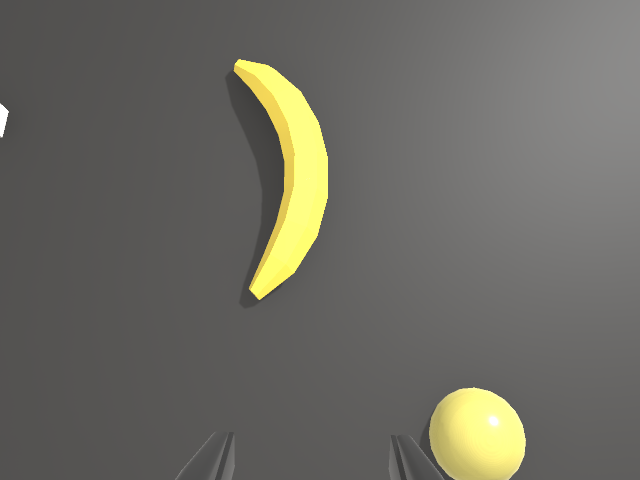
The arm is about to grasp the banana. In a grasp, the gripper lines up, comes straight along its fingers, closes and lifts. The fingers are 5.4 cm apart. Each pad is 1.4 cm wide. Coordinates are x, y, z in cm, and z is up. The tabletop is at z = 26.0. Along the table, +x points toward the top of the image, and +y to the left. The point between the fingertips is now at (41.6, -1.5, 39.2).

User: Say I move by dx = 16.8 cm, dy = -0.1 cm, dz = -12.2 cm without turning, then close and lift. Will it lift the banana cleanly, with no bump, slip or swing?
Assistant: Yes.

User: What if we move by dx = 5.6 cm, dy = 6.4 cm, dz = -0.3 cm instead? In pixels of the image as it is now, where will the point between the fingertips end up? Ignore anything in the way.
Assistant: (146, 294)

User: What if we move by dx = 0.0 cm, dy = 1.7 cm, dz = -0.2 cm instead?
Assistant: (263, 449)
